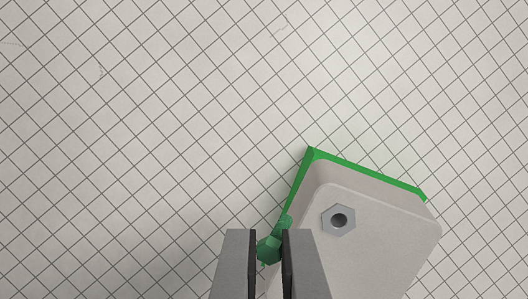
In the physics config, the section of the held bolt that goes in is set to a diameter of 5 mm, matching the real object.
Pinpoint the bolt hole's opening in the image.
(338, 221)
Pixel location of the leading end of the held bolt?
(286, 219)
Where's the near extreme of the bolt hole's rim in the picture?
(337, 214)
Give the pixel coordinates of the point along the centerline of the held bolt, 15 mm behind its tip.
(274, 242)
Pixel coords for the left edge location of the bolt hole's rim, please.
(330, 222)
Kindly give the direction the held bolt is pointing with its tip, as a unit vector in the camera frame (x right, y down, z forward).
[0.32, -0.35, 0.88]
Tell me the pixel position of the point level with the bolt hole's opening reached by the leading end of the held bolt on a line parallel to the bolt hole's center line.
(286, 215)
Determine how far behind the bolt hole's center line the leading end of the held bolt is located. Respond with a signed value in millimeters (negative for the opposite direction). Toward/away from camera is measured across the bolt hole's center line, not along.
-6.7
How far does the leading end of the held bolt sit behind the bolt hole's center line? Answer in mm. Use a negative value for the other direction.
-6.7
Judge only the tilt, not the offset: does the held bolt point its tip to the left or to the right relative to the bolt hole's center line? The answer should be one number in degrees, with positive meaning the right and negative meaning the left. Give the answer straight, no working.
18
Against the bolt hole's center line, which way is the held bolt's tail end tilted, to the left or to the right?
left
